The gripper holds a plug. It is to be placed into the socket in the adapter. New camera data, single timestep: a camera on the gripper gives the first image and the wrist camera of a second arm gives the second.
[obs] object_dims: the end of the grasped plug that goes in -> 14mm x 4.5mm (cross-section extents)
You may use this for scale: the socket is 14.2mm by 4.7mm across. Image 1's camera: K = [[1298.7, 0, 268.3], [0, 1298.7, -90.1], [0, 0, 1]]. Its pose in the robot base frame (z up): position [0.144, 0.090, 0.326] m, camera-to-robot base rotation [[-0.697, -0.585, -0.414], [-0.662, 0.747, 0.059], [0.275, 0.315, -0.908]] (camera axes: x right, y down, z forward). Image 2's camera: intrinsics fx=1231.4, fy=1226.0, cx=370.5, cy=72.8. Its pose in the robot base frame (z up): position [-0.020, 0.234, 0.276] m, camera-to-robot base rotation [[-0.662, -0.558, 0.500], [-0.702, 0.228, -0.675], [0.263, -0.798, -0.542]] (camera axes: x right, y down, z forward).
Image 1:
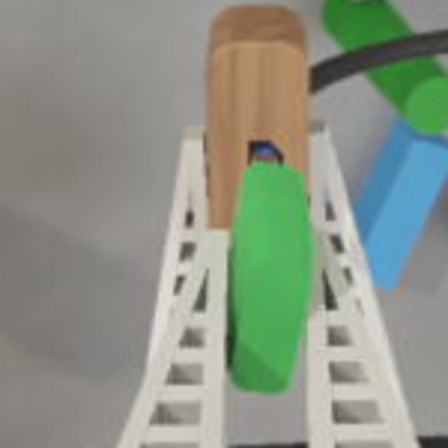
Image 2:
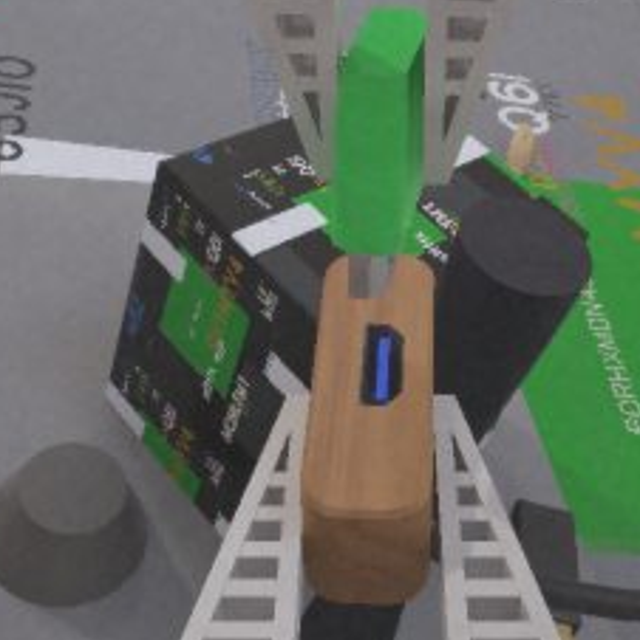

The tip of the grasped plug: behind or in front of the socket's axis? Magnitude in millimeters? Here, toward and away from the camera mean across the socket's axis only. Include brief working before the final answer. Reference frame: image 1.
Image 1: tip at [260, 197], socket at [266, 184]
Image 2: tip at [378, 267], socket at [382, 363]
Let g be the gap along the axis, d the offset away from image 1's camera, and s the offset to the right in image 1
s ≈ -0.8 mm
In image 1 it looks 1.7 mm out along the axis: 0.48 g + 0.88 d = 1.7
In image 2 it looks 12.0 mm out along the axis: 0.72 g - 0.7 d - 0.03 s = 12.0
Solving: g = 12.1 mm, d = -4.7 mm
So: 4.7 mm in front
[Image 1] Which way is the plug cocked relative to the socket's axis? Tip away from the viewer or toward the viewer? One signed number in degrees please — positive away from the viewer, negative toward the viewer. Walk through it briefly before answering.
If it were straight, the plug would be seen about 29° from end-on
It's seen about 28° from end-on
Its tail end leans 29 - 28 = 1° toward the viewer, so its tip points away from the viewer
So: 1
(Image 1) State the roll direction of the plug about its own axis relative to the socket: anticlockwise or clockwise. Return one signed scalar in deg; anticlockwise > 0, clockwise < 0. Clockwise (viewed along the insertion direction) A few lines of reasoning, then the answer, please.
Across its tip, its midline runs from [245, 194] to [276, 199]
Matched to the socket, that would run from [244, 197] to [276, 196]
So it's rolled about 11° clockwise
So: -11
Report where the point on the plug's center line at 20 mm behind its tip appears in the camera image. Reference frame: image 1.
[266, 271]
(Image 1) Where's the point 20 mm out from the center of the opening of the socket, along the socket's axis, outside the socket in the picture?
[266, 255]
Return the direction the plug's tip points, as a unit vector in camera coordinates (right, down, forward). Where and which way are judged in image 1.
[-0.04, -0.26, 0.96]
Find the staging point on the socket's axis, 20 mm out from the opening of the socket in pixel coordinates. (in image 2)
[382, 242]
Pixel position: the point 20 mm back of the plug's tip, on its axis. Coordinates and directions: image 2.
[383, 136]
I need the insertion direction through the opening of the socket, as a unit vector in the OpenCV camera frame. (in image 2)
[0.00, 0.86, 0.51]
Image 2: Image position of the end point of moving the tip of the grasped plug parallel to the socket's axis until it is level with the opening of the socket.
[378, 338]
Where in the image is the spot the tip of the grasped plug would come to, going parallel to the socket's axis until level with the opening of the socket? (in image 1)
[260, 157]
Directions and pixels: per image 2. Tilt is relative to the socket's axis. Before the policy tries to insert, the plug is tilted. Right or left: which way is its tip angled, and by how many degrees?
Left, 2 degrees
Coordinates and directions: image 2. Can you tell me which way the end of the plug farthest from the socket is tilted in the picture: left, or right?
Right
